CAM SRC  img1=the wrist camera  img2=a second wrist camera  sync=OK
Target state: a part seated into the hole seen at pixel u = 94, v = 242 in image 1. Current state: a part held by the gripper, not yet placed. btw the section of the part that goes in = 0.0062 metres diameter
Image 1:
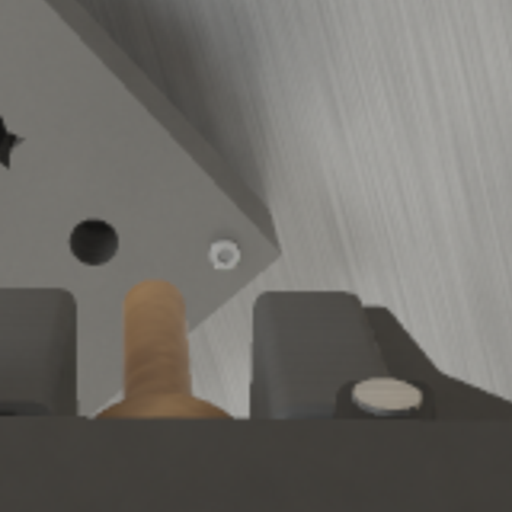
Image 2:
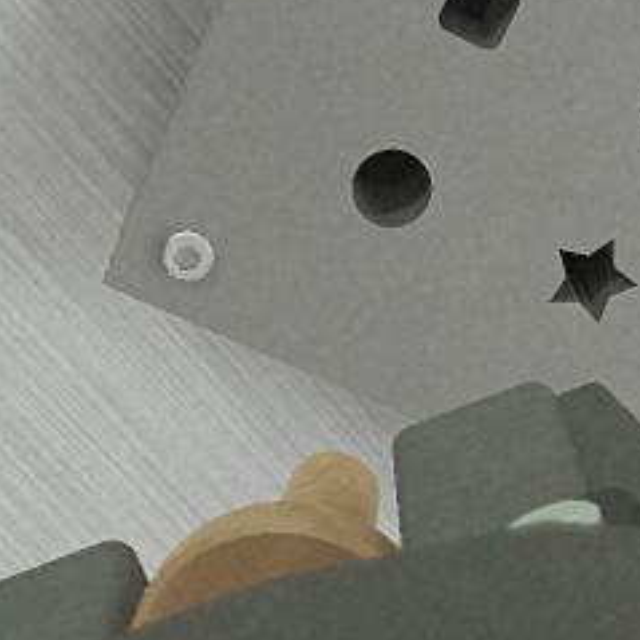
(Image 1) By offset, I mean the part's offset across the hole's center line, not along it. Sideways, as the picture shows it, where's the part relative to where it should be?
Too far right
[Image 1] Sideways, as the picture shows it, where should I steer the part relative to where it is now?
Further left
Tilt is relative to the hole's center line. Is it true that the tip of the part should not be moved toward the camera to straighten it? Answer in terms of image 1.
Yes
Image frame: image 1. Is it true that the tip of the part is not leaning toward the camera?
No
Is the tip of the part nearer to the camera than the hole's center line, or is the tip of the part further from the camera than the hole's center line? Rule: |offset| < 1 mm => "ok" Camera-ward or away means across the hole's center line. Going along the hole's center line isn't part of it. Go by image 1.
Nearer
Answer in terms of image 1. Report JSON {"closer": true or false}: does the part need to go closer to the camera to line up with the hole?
{"closer": false}
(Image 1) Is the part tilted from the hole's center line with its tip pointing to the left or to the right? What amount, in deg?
Left, 3.0°
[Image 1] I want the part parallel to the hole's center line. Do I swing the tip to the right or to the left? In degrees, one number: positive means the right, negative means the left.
+3.0
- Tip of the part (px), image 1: [154, 306]
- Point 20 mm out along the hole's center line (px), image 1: [84, 296]
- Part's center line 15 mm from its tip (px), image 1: [158, 390]
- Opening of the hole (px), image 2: [391, 188]
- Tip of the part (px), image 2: [332, 497]
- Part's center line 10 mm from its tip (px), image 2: [319, 546]
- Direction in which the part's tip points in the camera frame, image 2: [0.07, -0.24, 0.97]
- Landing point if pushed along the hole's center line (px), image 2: [328, 301]
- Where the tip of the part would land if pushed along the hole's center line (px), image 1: [157, 192]
